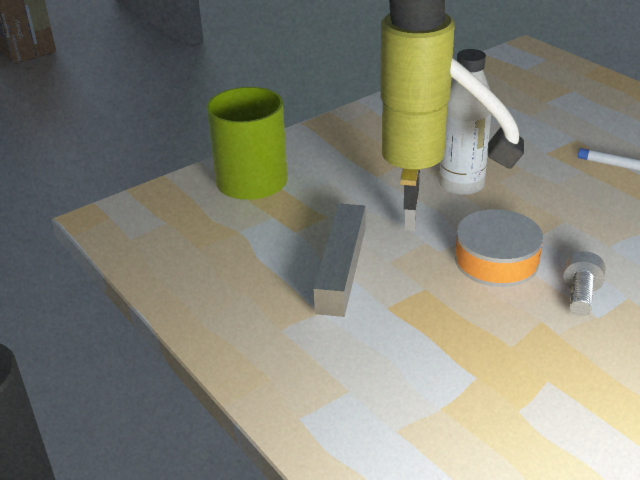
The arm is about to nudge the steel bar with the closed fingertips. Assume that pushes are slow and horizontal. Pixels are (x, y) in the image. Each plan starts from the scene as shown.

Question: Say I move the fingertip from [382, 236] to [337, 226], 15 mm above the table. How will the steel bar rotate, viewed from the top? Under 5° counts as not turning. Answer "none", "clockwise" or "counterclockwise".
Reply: counterclockwise

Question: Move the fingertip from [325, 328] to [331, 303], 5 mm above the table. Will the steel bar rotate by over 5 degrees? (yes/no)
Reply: no

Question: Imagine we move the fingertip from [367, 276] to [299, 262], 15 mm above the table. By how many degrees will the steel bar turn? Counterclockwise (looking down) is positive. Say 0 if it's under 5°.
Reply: -43
